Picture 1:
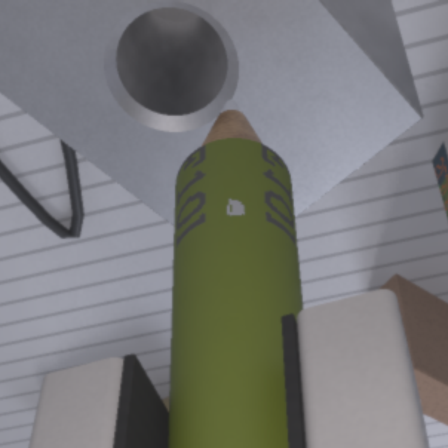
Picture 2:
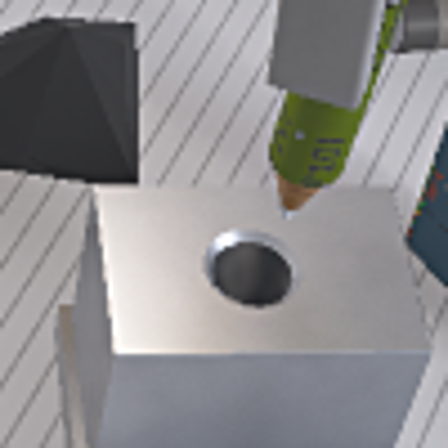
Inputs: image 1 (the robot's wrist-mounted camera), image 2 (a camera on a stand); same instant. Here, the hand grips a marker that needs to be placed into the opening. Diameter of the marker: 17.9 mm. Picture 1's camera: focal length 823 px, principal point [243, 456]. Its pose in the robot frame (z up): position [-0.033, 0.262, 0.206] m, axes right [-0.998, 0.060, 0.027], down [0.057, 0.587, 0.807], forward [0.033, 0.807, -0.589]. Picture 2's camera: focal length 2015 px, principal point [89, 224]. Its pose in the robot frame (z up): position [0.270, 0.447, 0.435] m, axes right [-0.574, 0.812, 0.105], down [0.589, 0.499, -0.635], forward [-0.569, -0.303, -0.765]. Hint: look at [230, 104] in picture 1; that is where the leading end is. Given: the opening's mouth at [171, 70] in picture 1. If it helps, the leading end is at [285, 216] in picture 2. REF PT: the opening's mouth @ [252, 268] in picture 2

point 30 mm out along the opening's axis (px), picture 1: [167, 173]
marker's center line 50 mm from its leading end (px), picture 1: [238, 324]
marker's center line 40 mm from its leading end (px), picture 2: [324, 105]
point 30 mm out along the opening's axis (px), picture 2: [275, 186]
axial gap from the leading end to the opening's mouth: 1.07 cm
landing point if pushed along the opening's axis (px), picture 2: [277, 244]
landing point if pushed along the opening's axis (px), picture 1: [229, 70]
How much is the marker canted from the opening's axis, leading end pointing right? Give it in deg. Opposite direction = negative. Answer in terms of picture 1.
0
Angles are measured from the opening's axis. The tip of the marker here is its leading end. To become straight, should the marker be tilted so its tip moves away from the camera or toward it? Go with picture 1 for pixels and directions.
It should be tilted so its tip moves away from the camera.
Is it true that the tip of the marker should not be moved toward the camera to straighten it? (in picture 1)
Yes
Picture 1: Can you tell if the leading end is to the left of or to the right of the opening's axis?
right
